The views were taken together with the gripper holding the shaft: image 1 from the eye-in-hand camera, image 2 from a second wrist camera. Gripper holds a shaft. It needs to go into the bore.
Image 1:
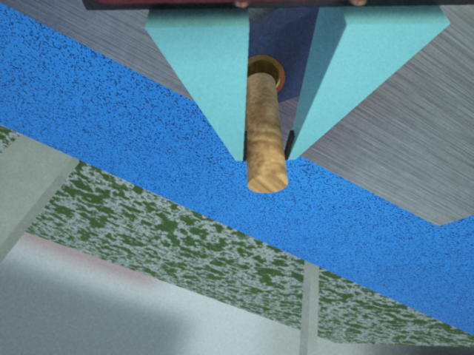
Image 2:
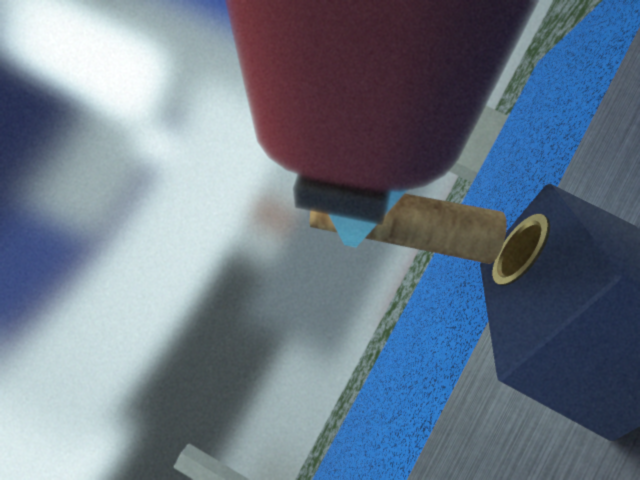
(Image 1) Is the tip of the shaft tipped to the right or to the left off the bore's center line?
left

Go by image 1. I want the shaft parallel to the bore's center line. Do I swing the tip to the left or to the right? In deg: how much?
right, 15 deg

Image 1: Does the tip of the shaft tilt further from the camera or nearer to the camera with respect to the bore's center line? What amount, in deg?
nearer, 7 deg

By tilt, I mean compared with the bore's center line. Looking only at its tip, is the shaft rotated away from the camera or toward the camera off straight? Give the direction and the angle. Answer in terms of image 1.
Toward the camera, 7°
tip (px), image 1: [259, 86]
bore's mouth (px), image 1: [261, 77]
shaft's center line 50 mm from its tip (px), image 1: [263, 138]
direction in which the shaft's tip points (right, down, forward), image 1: [-0.02, -0.88, 0.47]
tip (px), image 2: [494, 237]
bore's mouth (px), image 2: [517, 249]
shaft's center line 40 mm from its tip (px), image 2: [408, 220]
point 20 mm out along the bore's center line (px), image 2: [478, 228]
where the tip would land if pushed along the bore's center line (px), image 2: [517, 249]
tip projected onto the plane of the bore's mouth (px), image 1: [261, 78]

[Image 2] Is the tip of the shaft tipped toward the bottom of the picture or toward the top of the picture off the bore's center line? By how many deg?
up, 16 deg
